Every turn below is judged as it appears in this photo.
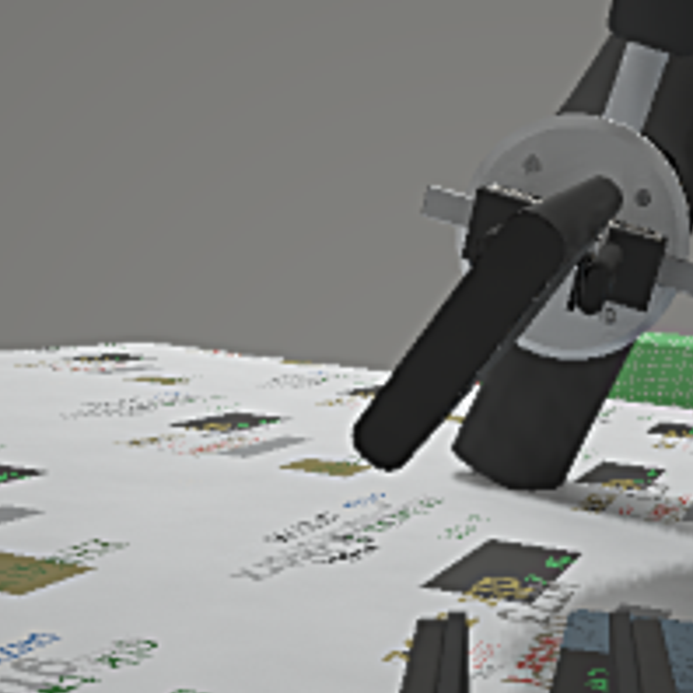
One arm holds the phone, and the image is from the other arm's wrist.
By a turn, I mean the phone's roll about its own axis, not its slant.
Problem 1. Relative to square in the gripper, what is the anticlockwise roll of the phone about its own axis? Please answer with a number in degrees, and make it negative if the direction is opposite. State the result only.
-23.4
